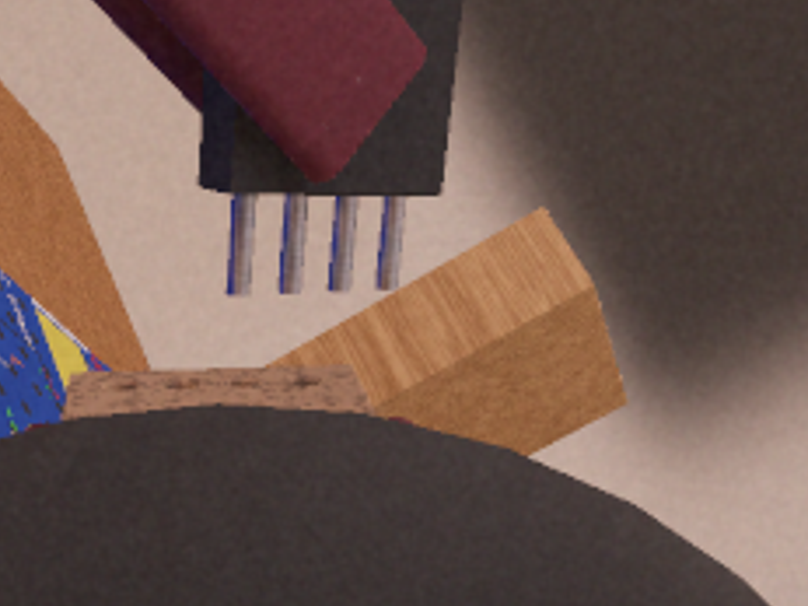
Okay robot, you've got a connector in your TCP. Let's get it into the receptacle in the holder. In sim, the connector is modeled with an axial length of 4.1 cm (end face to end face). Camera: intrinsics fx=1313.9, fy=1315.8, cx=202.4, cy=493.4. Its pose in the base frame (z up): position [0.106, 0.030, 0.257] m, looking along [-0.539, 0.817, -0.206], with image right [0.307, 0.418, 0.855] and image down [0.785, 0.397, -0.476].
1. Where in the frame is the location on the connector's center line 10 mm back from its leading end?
(320, 217)

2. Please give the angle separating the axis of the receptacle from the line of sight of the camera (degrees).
72

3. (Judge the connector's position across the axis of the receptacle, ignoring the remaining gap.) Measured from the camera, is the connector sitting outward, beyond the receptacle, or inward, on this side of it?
Outward

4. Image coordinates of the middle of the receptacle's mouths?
(211, 383)

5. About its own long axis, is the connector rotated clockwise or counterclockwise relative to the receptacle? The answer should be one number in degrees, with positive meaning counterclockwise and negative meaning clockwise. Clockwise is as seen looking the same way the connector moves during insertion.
25

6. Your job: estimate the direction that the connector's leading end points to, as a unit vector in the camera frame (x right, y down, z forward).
[-0.05, 0.95, 0.32]

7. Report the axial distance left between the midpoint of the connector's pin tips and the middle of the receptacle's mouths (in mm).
8.4

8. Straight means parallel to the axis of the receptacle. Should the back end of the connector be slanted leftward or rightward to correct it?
It should be slanted leftward.

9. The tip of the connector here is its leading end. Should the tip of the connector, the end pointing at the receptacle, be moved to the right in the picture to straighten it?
Yes

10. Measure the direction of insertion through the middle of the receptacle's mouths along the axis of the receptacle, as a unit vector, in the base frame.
[0.52, 0.69, -0.50]

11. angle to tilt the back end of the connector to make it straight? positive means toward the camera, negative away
+4°

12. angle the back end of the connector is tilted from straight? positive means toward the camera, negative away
-4°

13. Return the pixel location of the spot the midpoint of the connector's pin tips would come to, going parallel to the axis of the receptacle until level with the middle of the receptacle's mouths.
(313, 350)

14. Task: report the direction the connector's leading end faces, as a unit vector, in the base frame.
[0.56, 0.61, -0.56]

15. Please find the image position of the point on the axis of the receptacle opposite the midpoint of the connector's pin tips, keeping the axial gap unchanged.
(210, 320)

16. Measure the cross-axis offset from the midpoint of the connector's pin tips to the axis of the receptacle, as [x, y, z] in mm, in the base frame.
[6.9, -14.3, -12.3]
